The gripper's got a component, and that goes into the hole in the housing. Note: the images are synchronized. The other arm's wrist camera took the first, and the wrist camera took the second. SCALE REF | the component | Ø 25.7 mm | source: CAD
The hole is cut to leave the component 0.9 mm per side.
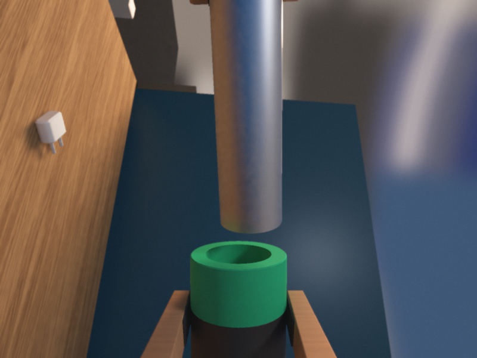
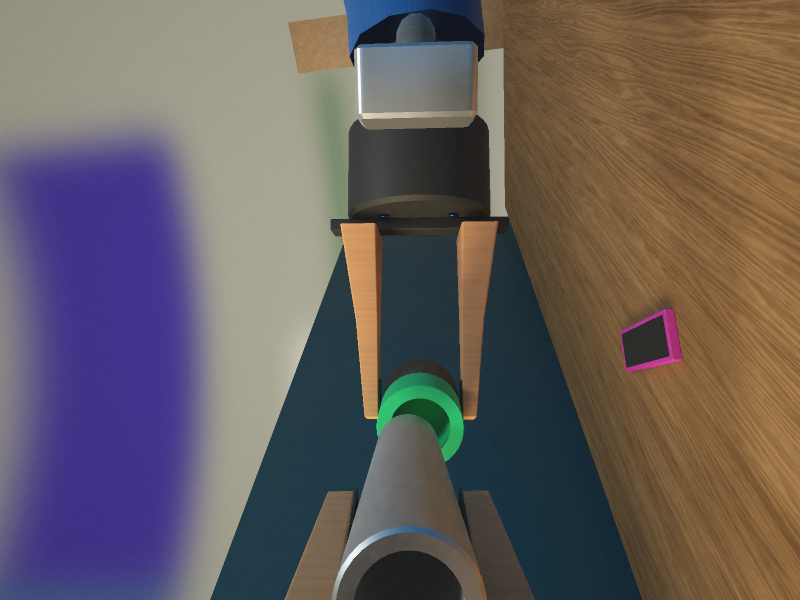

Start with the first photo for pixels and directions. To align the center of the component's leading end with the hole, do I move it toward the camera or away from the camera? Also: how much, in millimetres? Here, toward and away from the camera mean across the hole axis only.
Toward, 2 mm
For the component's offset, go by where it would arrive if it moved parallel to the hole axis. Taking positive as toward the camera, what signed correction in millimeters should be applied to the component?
+2 mm
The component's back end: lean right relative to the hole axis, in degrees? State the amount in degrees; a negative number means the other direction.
-2
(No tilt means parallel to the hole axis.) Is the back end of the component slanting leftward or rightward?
It slants leftward.
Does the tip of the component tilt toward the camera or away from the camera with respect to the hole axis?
Away
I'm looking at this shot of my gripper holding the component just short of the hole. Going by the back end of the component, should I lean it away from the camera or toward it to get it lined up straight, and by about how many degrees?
Away from the camera, 12°
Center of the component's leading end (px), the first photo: x=250, y=220
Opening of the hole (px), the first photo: x=238, y=253
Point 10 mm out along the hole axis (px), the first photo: x=238, y=229
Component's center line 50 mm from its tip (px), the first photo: x=248, y=97
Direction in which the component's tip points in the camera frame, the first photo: [0.03, 0.97, 0.25]
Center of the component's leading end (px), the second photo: x=407, y=444
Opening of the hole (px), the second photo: x=420, y=427
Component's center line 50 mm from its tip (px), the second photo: x=408, y=475
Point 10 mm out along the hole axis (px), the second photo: x=420, y=436
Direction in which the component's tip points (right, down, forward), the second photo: [0.01, 0.09, 1.00]
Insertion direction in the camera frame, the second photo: [0.04, -0.12, 0.99]
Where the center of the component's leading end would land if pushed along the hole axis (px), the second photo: x=408, y=432
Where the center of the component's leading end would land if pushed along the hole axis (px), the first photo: x=250, y=251
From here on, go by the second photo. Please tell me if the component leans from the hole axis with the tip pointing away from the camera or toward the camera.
Away
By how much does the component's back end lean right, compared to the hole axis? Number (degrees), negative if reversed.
1
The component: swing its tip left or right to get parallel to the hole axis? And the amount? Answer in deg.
Right, 1 degree
